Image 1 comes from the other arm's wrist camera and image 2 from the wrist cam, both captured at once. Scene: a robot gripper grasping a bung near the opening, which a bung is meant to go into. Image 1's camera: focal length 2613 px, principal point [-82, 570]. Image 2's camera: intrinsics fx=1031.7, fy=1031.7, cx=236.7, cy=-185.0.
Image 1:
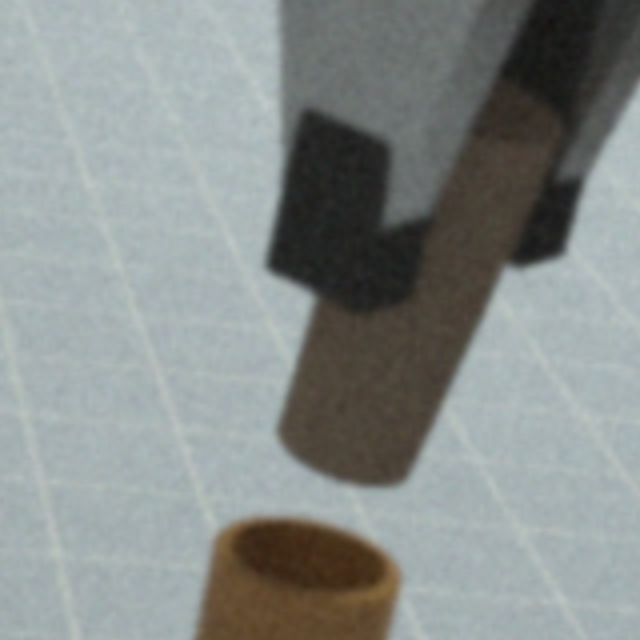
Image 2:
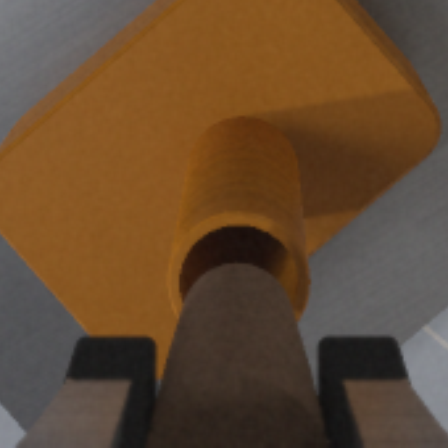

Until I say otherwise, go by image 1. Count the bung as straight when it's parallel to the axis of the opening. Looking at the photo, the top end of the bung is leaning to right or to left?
right
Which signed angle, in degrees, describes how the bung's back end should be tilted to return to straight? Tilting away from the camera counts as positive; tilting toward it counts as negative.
+6°
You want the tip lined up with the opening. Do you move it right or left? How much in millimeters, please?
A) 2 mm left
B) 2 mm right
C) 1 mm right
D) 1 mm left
D
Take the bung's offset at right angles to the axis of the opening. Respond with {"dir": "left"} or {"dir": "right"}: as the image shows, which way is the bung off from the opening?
{"dir": "right"}
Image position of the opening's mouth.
[308, 556]
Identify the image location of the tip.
[344, 448]
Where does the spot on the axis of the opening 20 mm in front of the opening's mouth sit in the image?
[356, 347]
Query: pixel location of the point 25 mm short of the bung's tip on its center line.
[440, 192]
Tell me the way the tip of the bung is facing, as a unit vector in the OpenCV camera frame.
[-0.22, 0.81, 0.54]
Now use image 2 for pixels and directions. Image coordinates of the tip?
[237, 322]
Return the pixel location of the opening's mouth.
[238, 283]
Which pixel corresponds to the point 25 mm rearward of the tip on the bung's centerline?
[237, 430]
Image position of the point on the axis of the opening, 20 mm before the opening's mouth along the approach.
[235, 380]
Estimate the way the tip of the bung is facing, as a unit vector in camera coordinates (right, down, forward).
[0.00, 0.12, 0.99]
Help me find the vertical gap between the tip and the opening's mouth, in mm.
11 mm
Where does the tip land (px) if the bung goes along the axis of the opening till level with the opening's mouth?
[238, 274]
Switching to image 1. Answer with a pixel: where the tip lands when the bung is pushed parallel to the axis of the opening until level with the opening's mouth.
[318, 561]
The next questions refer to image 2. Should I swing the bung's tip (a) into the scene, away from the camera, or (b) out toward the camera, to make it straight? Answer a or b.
b
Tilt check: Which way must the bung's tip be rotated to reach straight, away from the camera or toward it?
The tip must be rotated 9° toward the camera.
